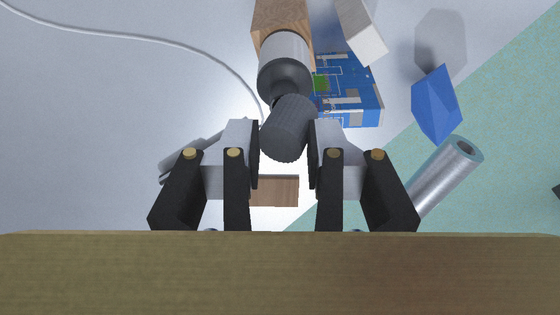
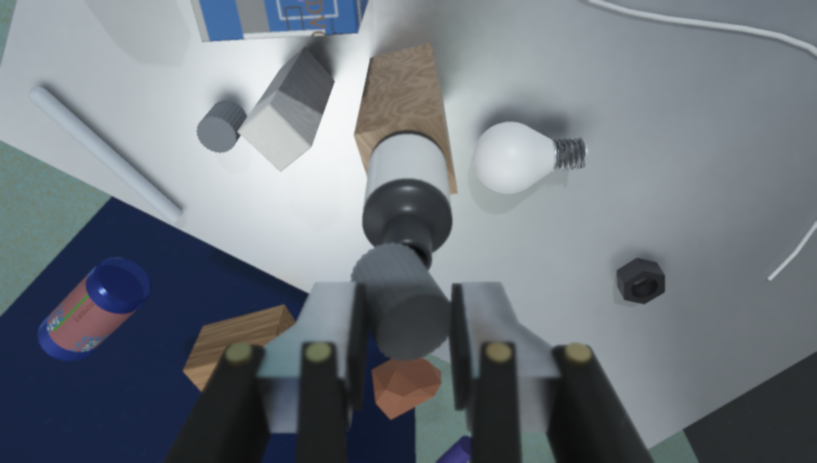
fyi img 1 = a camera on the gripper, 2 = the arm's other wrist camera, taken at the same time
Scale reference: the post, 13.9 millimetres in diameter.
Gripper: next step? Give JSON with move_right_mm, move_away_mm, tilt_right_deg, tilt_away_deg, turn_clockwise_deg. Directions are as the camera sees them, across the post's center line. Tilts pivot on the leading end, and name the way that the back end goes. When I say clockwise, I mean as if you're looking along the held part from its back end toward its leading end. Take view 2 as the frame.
{"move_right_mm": 5.7, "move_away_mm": -1.1, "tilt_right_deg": -20, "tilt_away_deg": 5, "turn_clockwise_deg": 0}
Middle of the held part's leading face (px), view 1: (297, 111)
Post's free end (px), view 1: (284, 107)
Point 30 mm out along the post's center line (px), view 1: (284, 150)
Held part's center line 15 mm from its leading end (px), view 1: (285, 133)
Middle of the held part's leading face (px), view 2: (385, 274)
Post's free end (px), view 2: (407, 261)
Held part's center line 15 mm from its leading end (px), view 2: (405, 308)
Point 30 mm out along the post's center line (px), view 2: (406, 343)
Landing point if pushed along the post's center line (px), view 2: (386, 263)
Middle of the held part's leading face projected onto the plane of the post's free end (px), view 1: (297, 106)

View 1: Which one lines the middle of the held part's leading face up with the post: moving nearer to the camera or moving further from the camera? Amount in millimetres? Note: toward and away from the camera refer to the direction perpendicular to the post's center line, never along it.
1 mm further

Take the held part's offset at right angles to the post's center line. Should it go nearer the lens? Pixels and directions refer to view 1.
No

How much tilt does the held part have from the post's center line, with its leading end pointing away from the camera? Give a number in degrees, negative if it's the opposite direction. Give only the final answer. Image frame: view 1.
-4
